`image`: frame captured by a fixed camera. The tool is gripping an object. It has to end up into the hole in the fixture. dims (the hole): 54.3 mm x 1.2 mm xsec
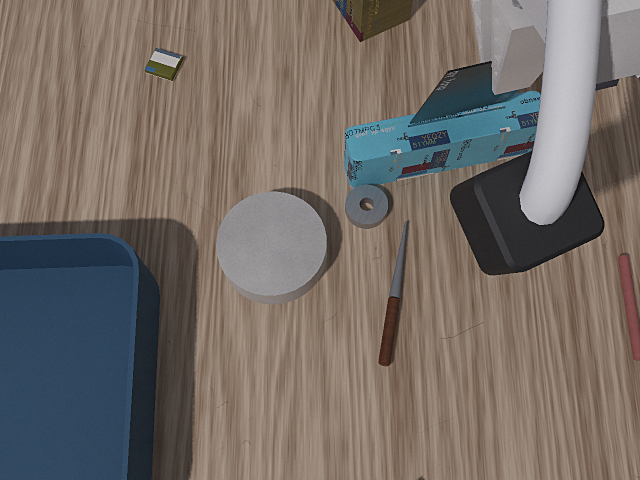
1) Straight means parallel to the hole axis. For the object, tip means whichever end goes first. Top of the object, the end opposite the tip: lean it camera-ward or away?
Away

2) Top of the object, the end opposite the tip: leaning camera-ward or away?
Camera-ward

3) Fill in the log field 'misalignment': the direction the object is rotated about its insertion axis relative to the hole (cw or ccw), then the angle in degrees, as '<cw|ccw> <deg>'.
ccw 2

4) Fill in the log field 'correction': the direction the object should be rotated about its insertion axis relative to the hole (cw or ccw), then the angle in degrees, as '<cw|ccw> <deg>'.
cw 2

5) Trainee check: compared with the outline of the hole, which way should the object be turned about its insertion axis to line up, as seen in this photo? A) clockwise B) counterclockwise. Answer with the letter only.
A

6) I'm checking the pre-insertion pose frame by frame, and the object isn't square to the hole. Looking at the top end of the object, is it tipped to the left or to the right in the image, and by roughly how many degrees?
To the right, about 9°
